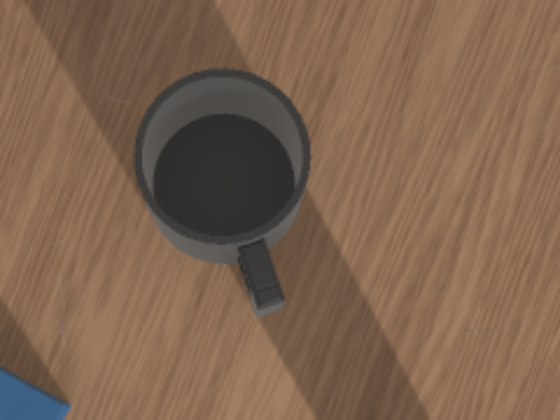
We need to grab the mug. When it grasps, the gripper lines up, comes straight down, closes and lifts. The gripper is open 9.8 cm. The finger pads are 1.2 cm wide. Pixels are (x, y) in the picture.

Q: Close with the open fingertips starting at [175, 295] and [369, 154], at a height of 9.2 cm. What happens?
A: The fingers miss it, and close on air.
